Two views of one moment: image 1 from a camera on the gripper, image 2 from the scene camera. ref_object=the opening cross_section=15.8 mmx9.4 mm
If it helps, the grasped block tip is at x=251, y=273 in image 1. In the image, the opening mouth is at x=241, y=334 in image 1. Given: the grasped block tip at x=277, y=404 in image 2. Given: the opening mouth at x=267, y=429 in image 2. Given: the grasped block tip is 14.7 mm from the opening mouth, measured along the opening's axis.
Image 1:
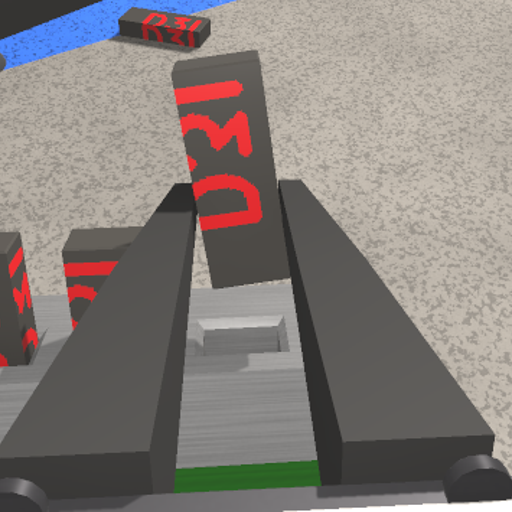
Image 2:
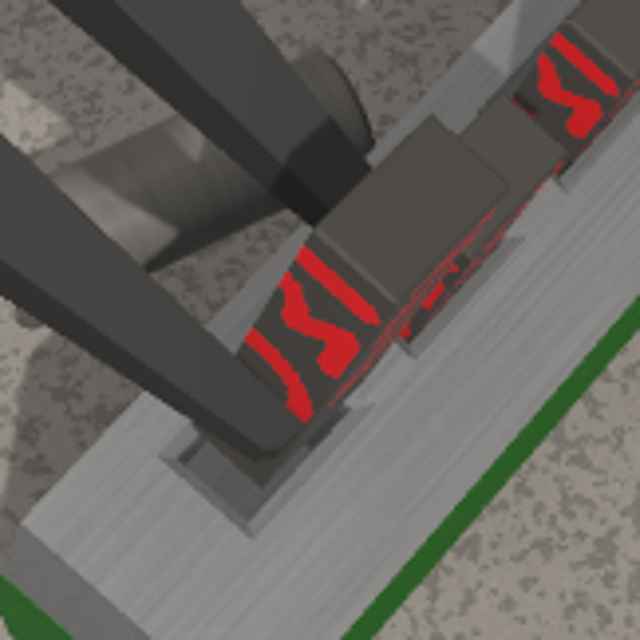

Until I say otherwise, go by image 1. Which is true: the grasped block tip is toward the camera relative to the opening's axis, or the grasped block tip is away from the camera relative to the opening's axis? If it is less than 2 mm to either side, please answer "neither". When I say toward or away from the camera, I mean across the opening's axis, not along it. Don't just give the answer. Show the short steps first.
Image 1: tip at x=251, y=273, opening at x=241, y=334
Image 2: tip at x=277, y=404, opening at x=267, y=429
Let g be the gap along the axis, d the offset away from image 1's camera, and s the offset to the right in image 1
s ≈ 2.4 mm
In image 1 it looks 11.8 mm out along the axis: 0.81 g + 0.59 d - 0.01 s = 11.8
In image 2 it looks -0.6 mm across the axis (right is positive): 0.99 d - 0.16 s = -0.6
Solving: g = 14.8 mm, d = -0.2 mm
Answer: neither

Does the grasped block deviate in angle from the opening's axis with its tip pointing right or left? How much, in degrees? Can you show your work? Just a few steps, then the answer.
Tip at x=251, y=273
30 mm back along its center line: x=227, y=131
If it were straight, that would be at x=247, y=129
The difference has a component of 20.0 px left
At about 5.5 px/mm, that's 20.0 / 5.5 = 3.6 mm
Its rear end leans asin(3.6 / 30) = 7° that way, so its tip points right
Answer: right, 7 deg

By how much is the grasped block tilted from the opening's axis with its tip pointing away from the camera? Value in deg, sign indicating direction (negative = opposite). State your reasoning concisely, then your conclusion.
Tip at x=251, y=273
30 mm back along its center line: x=227, y=131
If it were straight, that would be at x=247, y=129
The difference has a component of 0.7 px toward the camera
At about 1.68 px/mm, that's 0.7 / 1.68 = 0.4 mm
Its rear end leans asin(0.4 / 30) = 1° that way, so its tip points away from the camera
Answer: 1

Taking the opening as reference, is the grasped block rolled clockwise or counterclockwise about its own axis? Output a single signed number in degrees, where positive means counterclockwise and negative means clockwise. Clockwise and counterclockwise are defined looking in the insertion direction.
-1

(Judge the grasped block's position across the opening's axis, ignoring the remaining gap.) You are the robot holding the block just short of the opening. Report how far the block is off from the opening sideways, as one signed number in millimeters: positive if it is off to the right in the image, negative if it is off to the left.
+2.4 mm

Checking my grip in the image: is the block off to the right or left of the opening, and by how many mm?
Right, 2.4 mm
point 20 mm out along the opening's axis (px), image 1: x=238, y=249
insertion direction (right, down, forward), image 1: [0.02, 0.93, 0.35]
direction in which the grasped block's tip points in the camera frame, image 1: [0.14, 0.92, 0.37]
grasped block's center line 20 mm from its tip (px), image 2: x=335, y=321
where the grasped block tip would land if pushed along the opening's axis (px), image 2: x=250, y=444
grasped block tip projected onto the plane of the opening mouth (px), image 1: x=252, y=335

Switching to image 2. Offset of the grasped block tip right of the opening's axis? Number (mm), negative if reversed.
-1.7

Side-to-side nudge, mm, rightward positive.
1.7 mm
